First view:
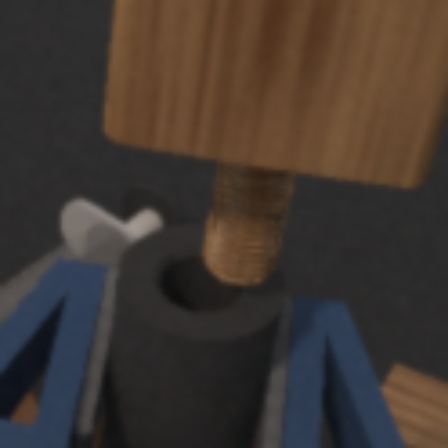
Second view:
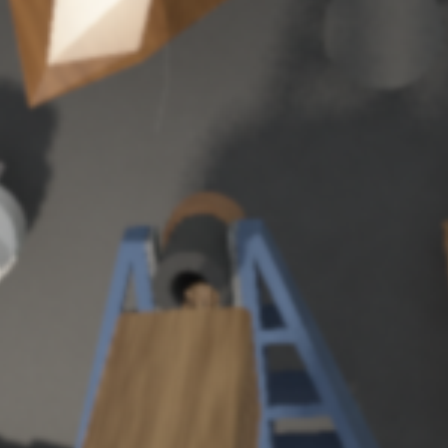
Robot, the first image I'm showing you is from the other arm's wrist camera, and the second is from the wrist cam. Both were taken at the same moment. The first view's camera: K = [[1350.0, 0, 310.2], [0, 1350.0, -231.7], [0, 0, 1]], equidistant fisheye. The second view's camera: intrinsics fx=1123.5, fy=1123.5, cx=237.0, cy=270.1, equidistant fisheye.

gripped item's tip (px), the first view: (239, 257)
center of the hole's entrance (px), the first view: (201, 279)
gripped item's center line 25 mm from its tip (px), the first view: (283, 27)
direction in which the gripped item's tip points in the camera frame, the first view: [-0.15, 0.86, 0.49]
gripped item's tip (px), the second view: (202, 298)
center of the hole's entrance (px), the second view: (189, 288)
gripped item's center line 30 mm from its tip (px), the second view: (185, 395)
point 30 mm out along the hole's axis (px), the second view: (166, 358)
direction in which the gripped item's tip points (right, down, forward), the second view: [0.06, -0.47, 0.88]
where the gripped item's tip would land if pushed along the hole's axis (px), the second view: (204, 291)
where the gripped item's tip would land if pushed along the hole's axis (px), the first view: (234, 289)

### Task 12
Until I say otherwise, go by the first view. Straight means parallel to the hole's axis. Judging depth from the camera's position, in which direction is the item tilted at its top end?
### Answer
Toward the camera's position

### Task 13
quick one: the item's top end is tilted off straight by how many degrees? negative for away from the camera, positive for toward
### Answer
+8°

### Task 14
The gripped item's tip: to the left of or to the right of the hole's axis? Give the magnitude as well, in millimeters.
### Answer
right, 2.8 mm

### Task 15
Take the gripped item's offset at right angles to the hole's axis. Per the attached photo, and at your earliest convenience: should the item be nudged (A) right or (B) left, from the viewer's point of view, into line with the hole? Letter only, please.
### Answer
B

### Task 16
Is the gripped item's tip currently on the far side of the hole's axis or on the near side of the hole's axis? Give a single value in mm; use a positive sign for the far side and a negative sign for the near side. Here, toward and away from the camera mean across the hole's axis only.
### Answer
-0.6

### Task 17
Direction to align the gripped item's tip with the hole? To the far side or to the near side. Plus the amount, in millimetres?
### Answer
far side, 0.6 mm
